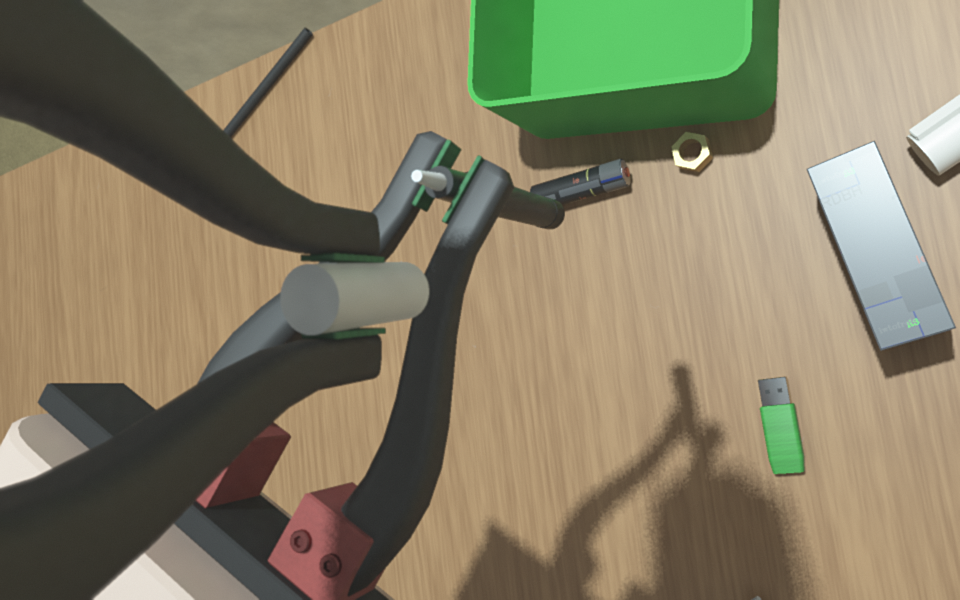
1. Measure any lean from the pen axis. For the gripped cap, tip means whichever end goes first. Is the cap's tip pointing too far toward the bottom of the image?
No
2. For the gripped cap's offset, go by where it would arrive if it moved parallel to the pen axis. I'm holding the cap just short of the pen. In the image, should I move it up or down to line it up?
up
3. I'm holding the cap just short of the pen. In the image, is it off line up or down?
down
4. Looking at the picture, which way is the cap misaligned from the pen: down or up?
Down
